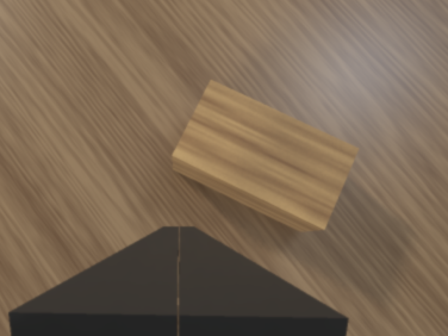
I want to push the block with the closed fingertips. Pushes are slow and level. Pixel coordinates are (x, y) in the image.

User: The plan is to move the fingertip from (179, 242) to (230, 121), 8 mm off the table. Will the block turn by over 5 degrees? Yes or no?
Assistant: Yes

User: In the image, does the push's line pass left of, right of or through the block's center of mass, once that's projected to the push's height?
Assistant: Left of it

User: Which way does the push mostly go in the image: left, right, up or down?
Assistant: up
